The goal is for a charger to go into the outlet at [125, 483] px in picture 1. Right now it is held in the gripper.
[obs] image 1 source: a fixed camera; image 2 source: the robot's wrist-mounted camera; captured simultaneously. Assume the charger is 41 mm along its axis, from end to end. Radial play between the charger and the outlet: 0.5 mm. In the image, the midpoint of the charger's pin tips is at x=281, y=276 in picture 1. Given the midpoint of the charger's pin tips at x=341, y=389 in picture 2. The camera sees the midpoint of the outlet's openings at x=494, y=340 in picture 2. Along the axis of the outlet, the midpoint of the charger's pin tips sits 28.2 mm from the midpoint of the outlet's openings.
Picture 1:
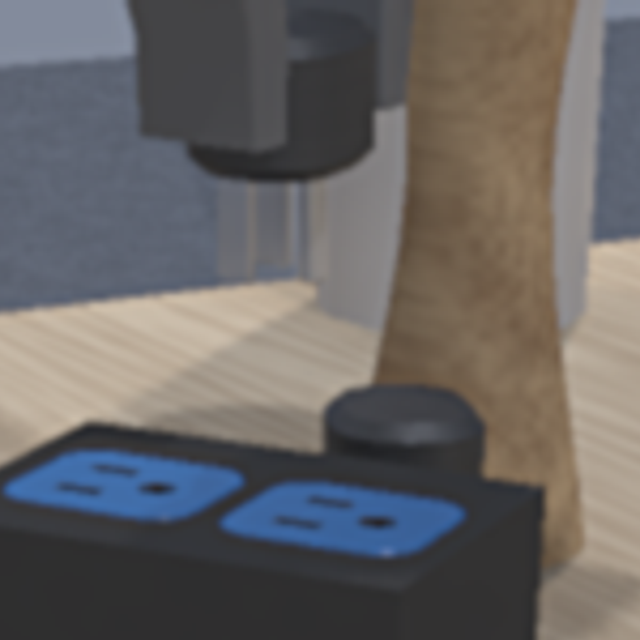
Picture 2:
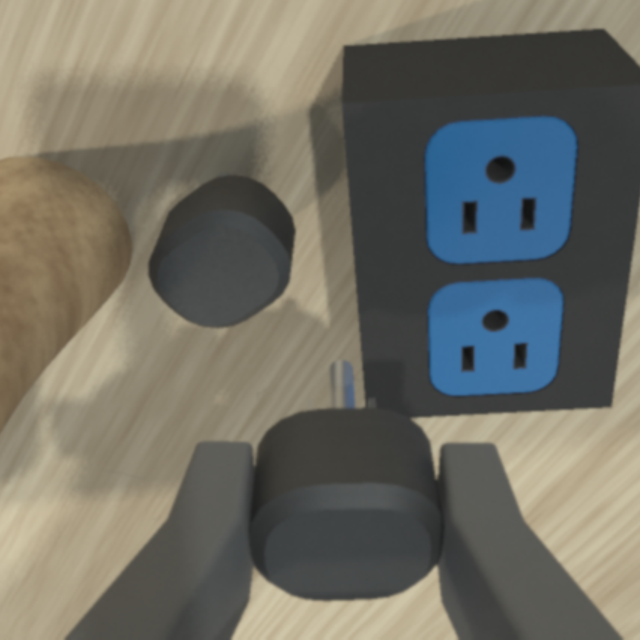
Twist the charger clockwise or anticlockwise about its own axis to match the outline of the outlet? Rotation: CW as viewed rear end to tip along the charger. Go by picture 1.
anticlockwise
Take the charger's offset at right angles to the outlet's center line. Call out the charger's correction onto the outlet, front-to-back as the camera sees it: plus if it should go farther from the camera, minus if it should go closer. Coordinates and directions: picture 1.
-27.6 mm
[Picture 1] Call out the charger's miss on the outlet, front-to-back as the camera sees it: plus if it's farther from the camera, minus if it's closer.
+27.6 mm
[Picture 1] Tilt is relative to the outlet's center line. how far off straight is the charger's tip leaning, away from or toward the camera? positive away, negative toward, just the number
+2°
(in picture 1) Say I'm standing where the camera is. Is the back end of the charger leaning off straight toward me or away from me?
Toward
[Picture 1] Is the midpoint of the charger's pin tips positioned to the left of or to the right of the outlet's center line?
right
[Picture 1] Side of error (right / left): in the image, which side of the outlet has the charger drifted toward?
Right
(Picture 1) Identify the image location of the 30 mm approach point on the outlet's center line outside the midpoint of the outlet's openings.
x=125, y=301
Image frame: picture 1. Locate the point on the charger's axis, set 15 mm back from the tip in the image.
x=281, y=186
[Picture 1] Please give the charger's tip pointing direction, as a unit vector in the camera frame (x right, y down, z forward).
[0.01, 0.89, 0.46]
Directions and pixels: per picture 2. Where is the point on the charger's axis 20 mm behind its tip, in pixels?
x=344, y=461
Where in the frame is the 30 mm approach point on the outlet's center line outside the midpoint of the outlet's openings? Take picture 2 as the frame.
x=516, y=426
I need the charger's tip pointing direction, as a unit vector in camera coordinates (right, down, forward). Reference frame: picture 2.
[-0.05, -0.54, 0.84]
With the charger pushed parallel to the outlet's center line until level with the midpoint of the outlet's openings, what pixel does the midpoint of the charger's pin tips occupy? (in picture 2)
x=342, y=311
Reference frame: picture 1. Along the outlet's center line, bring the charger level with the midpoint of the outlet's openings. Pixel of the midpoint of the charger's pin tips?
x=277, y=440
